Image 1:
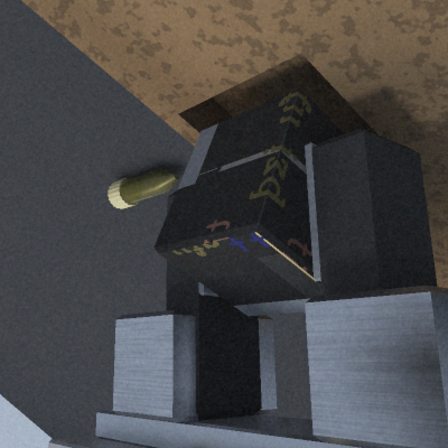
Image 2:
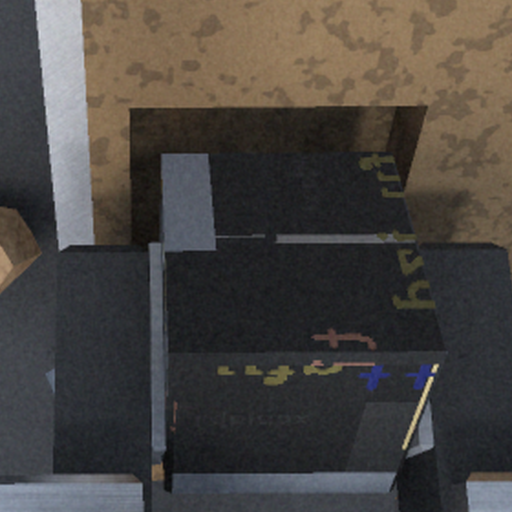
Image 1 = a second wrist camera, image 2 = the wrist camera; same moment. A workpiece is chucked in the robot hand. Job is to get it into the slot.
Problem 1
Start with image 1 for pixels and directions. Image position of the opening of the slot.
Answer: (288, 139)
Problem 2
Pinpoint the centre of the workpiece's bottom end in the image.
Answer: (290, 147)
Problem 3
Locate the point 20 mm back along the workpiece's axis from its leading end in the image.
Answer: (267, 225)
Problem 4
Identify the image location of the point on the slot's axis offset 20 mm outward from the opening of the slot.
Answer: (265, 216)
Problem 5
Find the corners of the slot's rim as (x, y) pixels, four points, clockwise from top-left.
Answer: (177, 114), (301, 53), (408, 166), (278, 201)
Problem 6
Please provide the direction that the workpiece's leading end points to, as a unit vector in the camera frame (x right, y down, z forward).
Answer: [0.31, -0.79, 0.53]
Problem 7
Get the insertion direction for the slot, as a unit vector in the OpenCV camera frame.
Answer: [0.32, -0.78, 0.53]
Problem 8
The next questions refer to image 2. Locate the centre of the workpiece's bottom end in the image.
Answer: (264, 227)
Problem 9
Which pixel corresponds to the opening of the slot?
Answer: (264, 212)
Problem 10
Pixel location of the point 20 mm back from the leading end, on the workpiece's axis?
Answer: (281, 347)
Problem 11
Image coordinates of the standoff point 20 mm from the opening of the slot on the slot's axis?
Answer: (280, 331)
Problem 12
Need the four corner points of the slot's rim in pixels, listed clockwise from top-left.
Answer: (129, 108), (428, 105), (374, 298), (131, 299)
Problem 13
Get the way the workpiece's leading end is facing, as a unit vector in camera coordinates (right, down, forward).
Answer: [0.00, -0.74, 0.67]
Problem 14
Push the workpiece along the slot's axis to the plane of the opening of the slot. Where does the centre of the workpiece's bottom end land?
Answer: (263, 219)
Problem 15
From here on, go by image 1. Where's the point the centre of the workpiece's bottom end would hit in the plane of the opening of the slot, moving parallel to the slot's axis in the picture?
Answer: (291, 142)
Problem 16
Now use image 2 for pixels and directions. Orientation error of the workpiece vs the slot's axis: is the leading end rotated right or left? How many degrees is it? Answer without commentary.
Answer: 0°
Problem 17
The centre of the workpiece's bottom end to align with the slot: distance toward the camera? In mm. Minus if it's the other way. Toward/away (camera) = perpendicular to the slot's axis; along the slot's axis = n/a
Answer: 1.2
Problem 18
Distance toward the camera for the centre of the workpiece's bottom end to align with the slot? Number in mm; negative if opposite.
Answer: 1.2
